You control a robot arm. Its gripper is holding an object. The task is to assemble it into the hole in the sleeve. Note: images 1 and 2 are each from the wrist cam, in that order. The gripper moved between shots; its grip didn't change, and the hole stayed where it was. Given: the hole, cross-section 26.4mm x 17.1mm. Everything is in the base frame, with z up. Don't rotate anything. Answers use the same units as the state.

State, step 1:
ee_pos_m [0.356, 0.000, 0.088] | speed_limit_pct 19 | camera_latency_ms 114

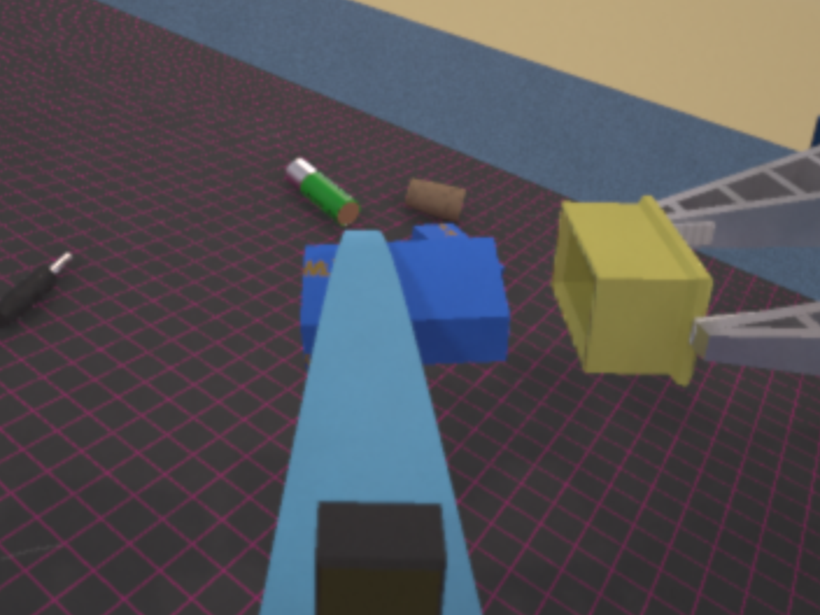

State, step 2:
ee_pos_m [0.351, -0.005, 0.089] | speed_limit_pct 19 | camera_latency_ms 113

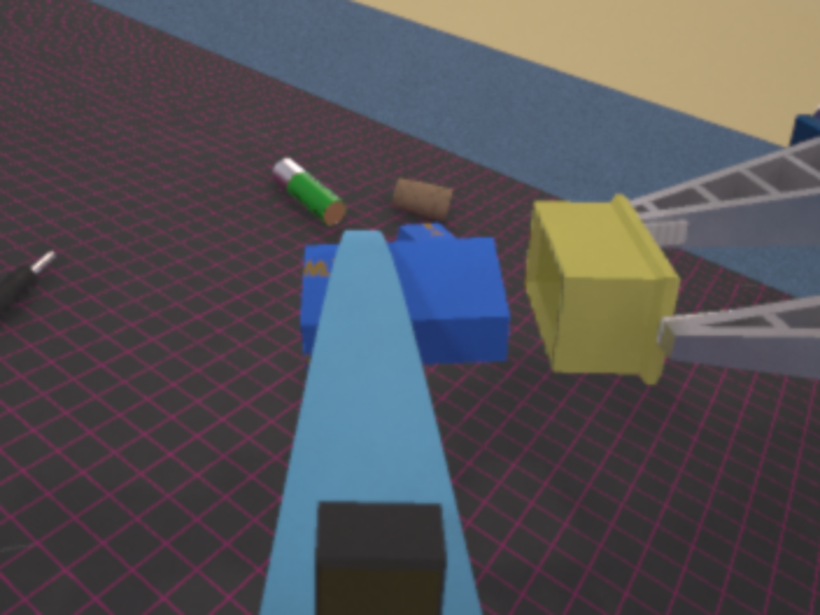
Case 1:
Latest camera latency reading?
113 ms
